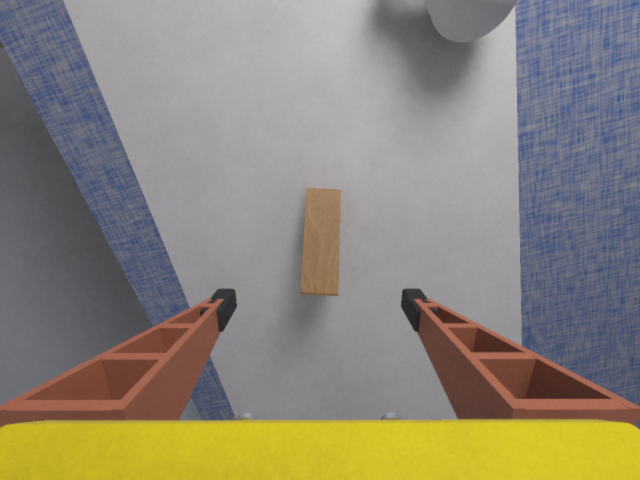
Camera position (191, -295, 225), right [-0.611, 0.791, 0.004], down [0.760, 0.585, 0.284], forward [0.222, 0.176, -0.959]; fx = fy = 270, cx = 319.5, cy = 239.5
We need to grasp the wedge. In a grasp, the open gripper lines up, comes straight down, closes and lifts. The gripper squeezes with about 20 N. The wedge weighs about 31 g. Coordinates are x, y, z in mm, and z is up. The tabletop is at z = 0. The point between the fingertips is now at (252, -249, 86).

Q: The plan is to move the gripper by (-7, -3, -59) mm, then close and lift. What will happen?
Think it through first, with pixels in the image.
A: Open fingertips: (259, 252) and (381, 252)
Their height above the table: 26 mm
Way in: clear.
The fingers overlap it by 7 mm from their tips.
Width at the pads: 27 mm
Once gripped, the pads press on it head-on.
Weight: about 31 g
Center of mass: (320, 249), 1 mm horizontally from the middle of where it's gripped
The pads can hold that.
Answer: It's held firmly, and lifts cleanly.

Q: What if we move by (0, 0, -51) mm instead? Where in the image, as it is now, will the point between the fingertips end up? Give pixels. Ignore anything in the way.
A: (318, 265)

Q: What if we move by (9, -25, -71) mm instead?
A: (288, 246)

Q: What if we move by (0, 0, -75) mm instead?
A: (318, 254)

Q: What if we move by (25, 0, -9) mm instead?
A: (294, 320)

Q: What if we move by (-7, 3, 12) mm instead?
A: (331, 302)

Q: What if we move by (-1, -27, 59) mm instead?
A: (259, 336)

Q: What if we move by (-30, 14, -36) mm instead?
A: (361, 253)

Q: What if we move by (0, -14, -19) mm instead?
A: (301, 271)
